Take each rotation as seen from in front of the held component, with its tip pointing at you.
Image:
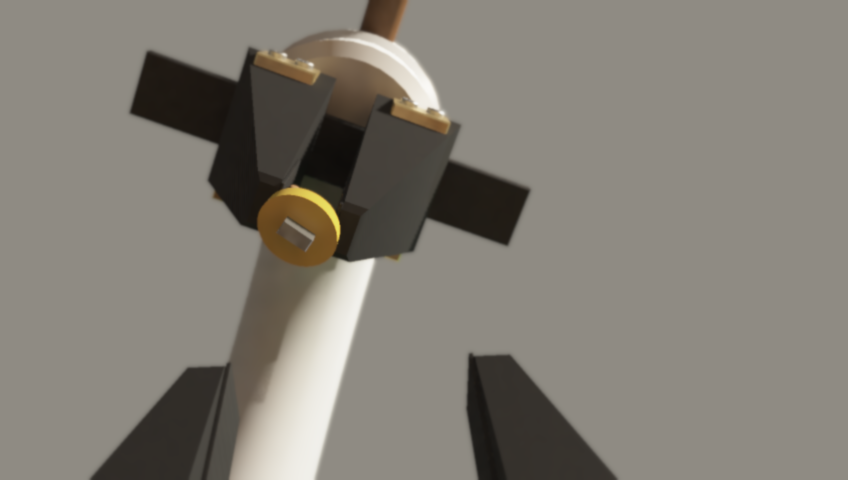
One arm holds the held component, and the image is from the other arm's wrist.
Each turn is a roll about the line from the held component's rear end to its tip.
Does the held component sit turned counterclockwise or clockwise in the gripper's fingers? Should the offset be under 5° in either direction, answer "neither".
clockwise

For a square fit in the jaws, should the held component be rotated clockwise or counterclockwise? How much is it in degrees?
counterclockwise, 15.4°
